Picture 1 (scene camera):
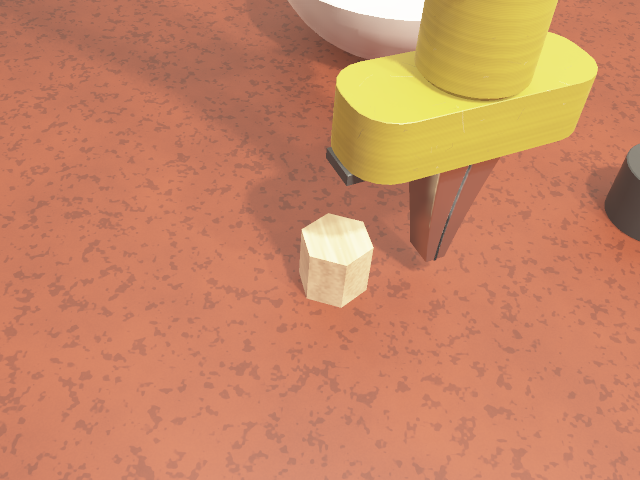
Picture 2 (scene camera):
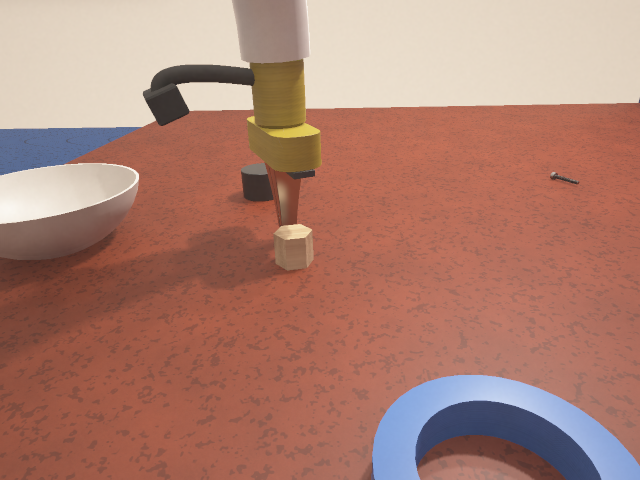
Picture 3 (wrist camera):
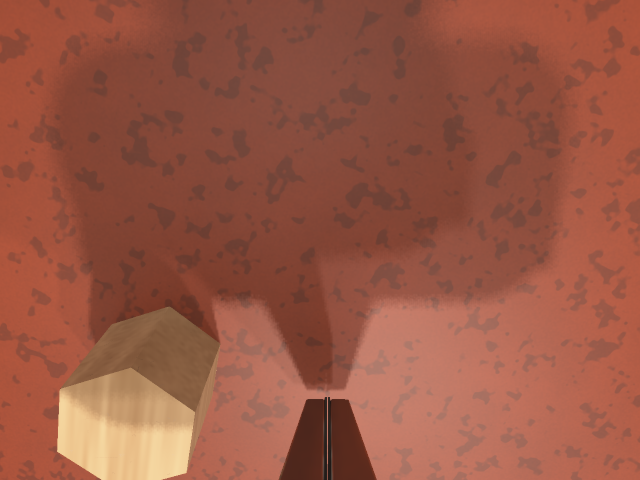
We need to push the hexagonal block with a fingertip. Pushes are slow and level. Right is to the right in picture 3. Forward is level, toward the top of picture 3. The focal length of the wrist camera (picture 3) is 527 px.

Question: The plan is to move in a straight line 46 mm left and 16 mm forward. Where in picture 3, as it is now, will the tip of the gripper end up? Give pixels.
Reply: (149, 368)

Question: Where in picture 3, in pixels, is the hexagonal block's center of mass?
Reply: (146, 392)

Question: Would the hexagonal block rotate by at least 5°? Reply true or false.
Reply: true
